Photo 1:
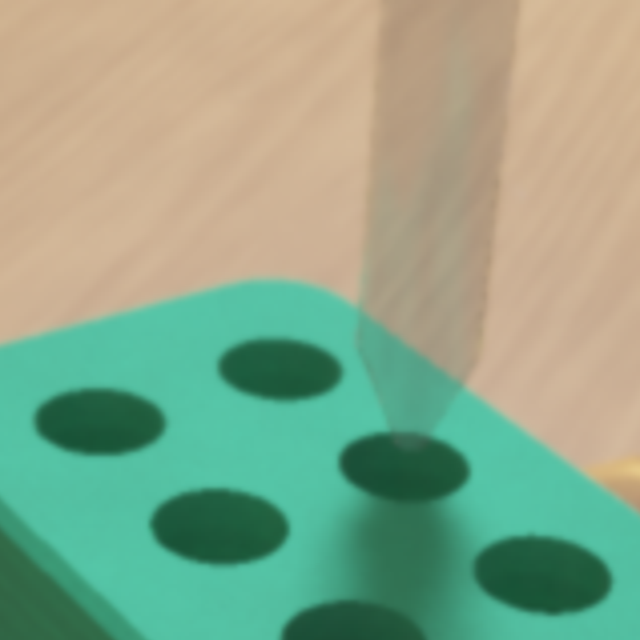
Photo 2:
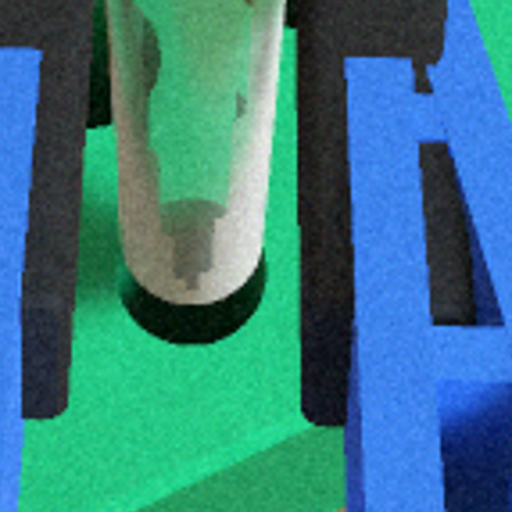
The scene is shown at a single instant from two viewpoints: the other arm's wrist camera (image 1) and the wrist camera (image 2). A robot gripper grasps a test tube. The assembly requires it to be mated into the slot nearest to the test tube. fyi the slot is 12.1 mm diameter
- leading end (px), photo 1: (410, 442)
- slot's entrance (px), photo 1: (404, 466)
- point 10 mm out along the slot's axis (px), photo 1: (413, 369)
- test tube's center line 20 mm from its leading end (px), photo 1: (428, 239)
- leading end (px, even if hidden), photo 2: (191, 268)
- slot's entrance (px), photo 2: (191, 271)
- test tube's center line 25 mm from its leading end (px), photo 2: (192, 178)
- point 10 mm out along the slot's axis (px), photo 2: (192, 239)
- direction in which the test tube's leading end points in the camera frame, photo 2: [0.00, 0.38, 0.92]
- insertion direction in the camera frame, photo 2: [-0.01, 0.38, 0.93]
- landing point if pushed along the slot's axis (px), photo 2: (190, 275)
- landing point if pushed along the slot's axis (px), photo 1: (408, 465)
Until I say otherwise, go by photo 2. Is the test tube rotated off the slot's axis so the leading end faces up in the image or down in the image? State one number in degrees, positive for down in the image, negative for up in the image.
0.3
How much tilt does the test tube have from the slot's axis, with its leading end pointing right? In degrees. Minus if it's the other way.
0.2
